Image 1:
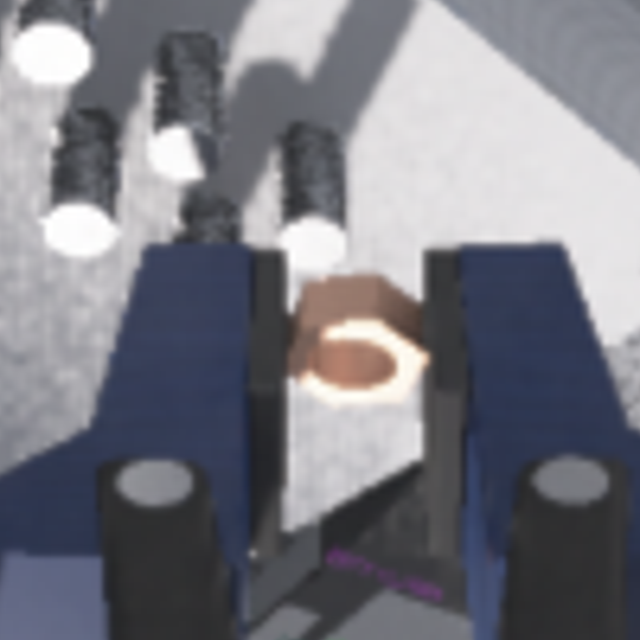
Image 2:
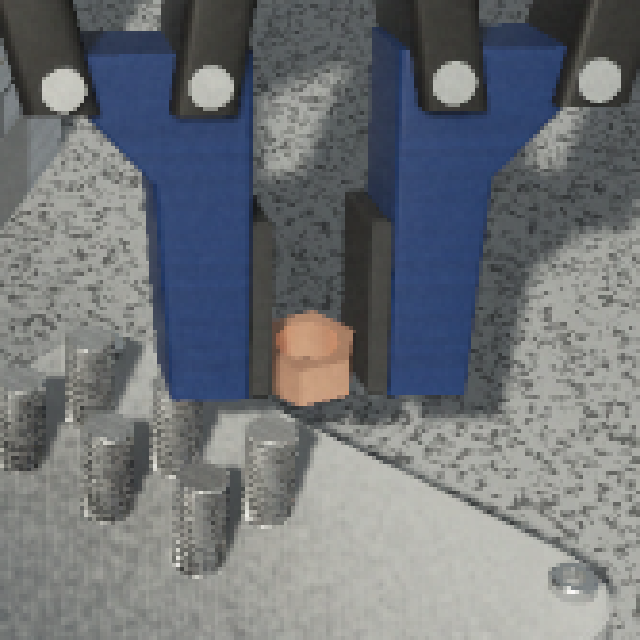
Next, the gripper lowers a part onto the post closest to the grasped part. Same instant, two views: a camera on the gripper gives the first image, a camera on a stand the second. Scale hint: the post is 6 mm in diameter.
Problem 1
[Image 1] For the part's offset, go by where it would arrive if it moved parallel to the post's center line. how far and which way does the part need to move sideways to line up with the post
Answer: 3.4 mm left
